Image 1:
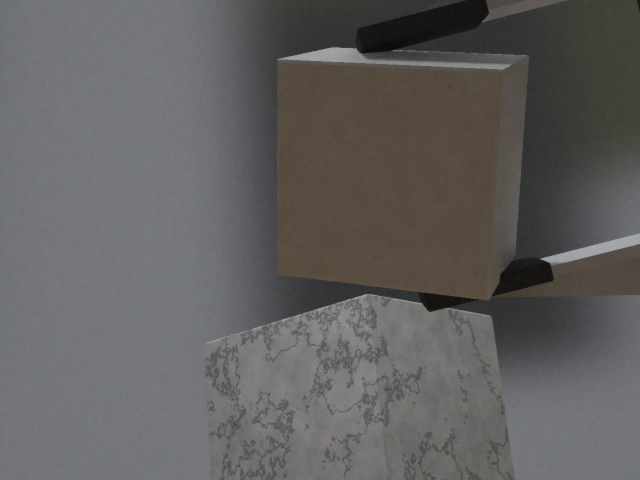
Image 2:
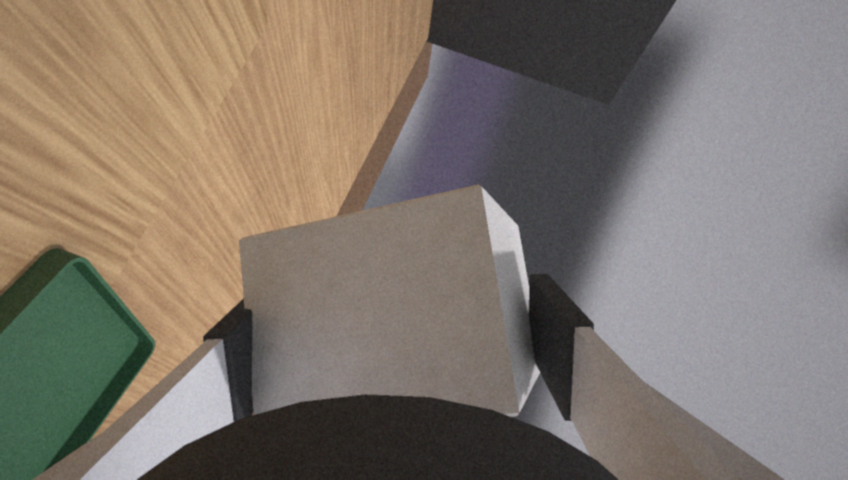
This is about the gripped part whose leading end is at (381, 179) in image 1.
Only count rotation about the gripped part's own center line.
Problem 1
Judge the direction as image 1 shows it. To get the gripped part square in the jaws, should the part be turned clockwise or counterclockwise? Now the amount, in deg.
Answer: 19° counterclockwise
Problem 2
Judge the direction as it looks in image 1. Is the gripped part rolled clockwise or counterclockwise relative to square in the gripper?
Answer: clockwise
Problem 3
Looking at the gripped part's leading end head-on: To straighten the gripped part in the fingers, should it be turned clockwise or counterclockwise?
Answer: counterclockwise
